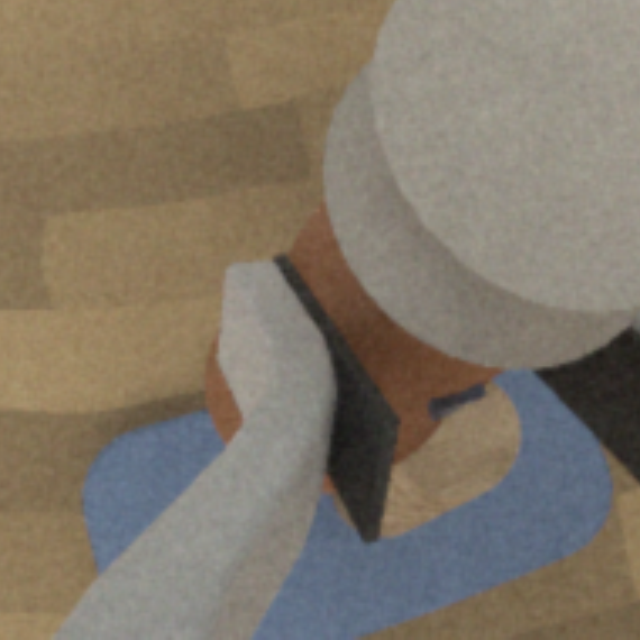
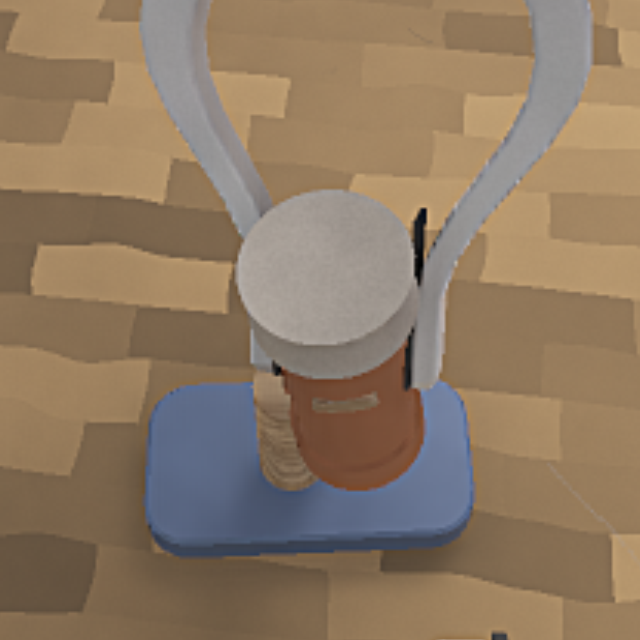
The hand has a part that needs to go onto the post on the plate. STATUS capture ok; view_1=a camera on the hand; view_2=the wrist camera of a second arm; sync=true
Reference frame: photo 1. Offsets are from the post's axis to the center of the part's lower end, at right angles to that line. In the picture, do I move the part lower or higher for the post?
Move it lower in the picture.
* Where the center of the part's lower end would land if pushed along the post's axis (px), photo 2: [360, 432]
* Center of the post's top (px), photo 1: [458, 434]
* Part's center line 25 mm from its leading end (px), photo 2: [349, 376]

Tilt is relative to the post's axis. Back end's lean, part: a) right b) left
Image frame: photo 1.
a

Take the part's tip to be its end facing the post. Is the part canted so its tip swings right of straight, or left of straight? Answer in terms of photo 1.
Left

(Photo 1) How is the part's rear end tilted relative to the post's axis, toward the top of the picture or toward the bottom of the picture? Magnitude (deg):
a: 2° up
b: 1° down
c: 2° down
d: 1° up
a
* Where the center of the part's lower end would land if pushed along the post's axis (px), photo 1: [314, 386]

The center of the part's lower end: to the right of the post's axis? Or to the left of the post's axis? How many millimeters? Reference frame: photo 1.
17 mm left
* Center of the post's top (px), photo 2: [289, 385]
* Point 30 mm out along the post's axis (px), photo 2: [286, 317]
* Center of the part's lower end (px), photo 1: [317, 382]
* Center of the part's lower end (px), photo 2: [360, 429]
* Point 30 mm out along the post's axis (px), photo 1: [542, 371]
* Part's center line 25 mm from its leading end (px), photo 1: [386, 313]
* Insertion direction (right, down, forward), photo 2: [-0.03, 0.61, 0.79]

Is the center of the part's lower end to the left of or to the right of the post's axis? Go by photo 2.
Right
